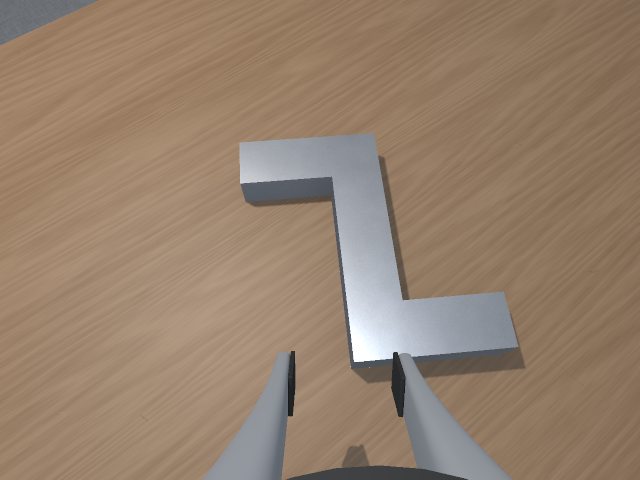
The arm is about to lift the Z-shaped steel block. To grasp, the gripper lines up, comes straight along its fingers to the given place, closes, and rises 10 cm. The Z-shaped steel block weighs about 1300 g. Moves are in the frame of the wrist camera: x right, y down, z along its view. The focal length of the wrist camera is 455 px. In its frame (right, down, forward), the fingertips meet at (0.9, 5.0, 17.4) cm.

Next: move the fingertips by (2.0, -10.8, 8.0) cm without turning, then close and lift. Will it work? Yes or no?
No

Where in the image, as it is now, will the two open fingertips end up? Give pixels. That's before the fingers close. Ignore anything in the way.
(338, 134) and (405, 135)

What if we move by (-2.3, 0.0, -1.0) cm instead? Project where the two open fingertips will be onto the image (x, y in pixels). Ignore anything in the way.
(228, 377) and (331, 378)

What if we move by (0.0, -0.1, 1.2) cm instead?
(296, 358) and (387, 358)

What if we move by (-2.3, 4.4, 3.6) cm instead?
(250, 442) and (330, 443)

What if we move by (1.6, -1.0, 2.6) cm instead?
(336, 328) and (420, 329)
